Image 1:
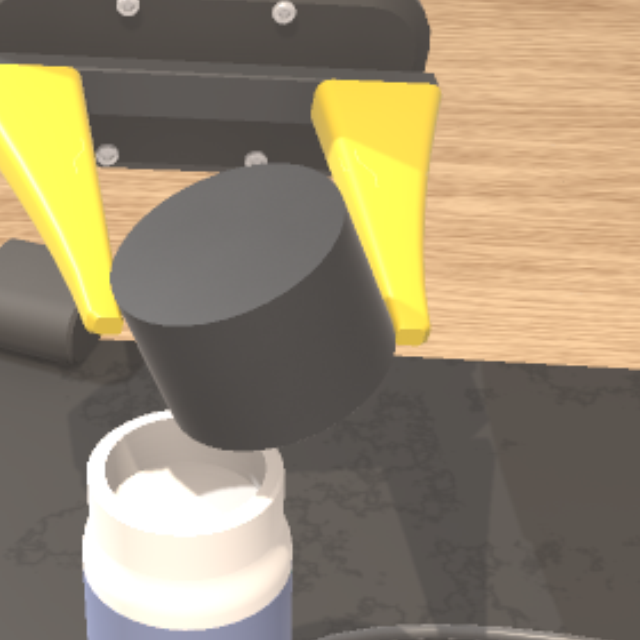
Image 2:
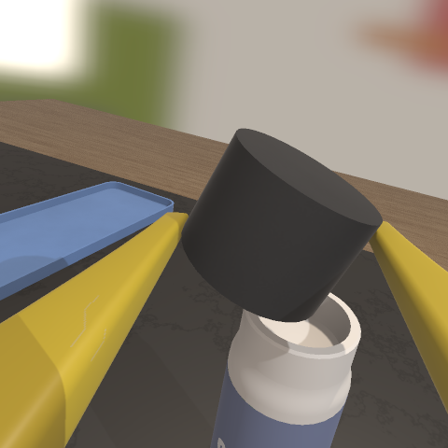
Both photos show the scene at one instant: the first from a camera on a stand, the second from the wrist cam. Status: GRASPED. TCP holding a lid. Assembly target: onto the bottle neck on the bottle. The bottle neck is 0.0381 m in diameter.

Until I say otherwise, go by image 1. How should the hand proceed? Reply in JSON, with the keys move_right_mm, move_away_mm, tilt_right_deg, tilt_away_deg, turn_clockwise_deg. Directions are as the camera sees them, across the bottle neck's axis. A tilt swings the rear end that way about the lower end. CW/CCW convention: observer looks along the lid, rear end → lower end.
{"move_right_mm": -18.4, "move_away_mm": -8.5, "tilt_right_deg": 19, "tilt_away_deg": 3, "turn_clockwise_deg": 0}
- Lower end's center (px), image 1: [280, 368]
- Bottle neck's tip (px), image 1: [184, 467]
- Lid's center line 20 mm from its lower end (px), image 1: [246, 290]
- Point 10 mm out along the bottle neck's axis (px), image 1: [183, 427]
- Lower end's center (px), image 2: [251, 262]
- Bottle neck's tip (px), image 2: [302, 312]
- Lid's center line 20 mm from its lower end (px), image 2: [287, 208]
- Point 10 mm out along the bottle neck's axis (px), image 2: [309, 286]
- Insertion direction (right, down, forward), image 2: [-0.18, 0.93, 0.32]
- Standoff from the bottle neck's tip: 17.5 mm
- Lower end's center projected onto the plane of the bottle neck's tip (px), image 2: [241, 312]
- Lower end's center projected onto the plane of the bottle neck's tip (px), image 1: [280, 439]
